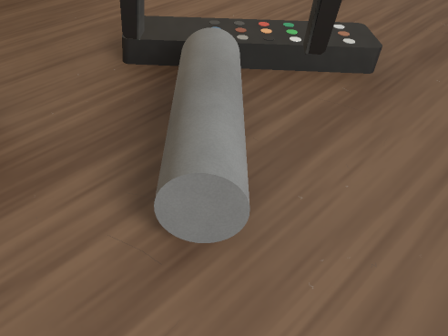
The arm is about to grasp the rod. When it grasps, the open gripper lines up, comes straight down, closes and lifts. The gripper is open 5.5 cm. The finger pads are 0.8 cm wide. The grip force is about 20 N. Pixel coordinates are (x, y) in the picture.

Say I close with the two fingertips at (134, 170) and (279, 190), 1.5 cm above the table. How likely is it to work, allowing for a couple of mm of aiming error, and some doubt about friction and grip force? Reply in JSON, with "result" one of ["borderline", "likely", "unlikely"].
{"result": "likely"}
